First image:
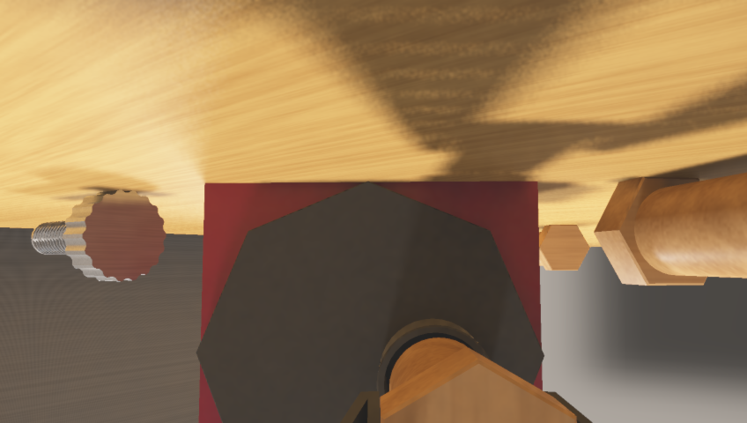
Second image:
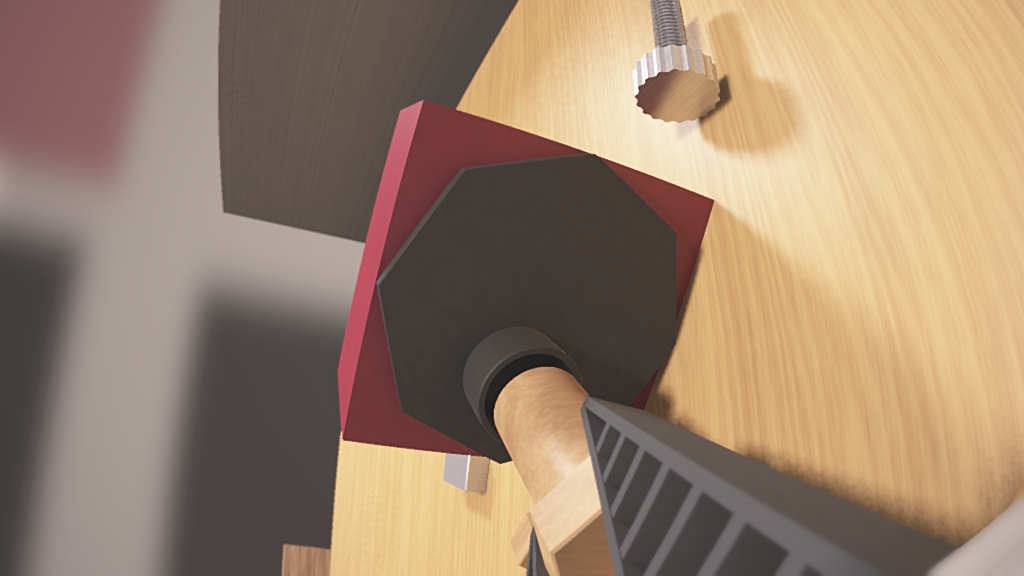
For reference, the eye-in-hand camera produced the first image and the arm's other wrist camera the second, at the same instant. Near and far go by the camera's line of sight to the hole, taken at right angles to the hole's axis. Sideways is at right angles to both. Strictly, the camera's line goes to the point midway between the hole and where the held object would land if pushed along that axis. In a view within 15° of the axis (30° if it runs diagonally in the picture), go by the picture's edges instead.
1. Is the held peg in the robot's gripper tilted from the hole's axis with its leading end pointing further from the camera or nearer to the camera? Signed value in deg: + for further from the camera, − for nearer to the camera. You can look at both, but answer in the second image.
-1

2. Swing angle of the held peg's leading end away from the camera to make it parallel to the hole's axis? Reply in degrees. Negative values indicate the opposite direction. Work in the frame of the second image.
+1

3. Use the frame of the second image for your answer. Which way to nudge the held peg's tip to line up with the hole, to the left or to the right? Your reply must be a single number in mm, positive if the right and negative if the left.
0

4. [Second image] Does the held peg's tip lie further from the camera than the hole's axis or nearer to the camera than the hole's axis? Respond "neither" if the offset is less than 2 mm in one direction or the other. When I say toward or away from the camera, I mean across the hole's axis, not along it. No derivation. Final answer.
neither

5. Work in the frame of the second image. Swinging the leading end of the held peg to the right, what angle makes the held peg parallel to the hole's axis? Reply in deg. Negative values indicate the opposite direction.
-3
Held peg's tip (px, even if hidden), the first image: [438, 386]
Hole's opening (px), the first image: [436, 385]
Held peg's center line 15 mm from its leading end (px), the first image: [446, 403]
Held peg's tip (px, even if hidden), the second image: [536, 404]
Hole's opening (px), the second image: [532, 399]
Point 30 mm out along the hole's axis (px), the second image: [581, 461]
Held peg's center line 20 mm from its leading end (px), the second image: [565, 448]
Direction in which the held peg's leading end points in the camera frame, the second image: [-0.28, -0.31, 0.91]
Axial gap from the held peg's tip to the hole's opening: 2 mm
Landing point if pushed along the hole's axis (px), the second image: [533, 400]
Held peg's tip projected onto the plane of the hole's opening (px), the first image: [437, 383]
